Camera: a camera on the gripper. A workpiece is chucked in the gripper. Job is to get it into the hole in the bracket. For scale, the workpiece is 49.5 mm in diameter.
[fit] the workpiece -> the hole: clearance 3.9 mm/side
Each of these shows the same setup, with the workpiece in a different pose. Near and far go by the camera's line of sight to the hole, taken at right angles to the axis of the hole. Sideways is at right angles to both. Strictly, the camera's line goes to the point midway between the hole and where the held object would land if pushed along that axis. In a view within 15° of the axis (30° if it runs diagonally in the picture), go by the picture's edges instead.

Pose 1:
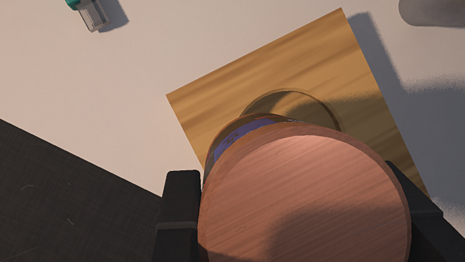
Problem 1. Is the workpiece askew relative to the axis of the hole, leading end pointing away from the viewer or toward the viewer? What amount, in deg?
away, 5.9 degrees

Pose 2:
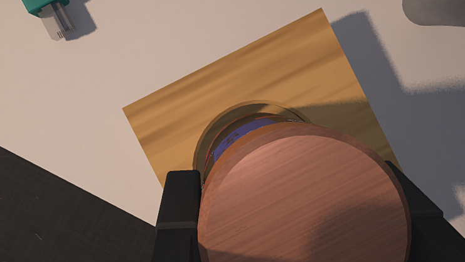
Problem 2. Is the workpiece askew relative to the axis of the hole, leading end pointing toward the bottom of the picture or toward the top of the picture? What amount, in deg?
0.0 degrees
